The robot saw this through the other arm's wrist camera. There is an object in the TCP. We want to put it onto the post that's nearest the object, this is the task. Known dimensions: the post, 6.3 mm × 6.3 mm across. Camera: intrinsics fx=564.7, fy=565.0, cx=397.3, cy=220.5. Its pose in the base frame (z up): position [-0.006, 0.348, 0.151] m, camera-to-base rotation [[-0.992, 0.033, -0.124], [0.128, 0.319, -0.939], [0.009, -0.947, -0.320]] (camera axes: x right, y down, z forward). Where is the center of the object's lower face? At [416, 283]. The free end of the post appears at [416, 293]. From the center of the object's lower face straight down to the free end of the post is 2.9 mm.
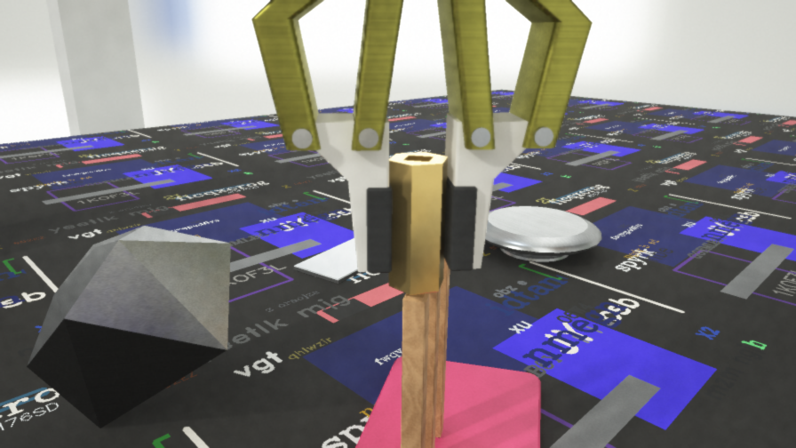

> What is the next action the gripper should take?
It's lined up and straight, so push it straight on.

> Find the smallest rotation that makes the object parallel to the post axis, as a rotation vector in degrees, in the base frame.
[0, 0, 0]

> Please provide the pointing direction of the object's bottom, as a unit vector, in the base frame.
[0.00, 0.00, -1.00]

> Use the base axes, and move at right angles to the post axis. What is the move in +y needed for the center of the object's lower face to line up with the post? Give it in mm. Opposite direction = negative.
0.0

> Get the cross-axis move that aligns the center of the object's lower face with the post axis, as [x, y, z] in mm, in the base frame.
[-0.1, 0.0, 0.0]

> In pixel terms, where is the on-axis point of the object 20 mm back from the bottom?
[417, 213]

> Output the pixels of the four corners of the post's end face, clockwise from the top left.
[409, 288], [427, 290], [423, 298], [404, 296]

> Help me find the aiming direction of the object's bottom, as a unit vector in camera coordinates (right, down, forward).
[-0.01, 0.95, 0.32]

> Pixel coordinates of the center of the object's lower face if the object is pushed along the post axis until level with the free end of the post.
[416, 293]

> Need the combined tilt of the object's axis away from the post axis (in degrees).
0.2
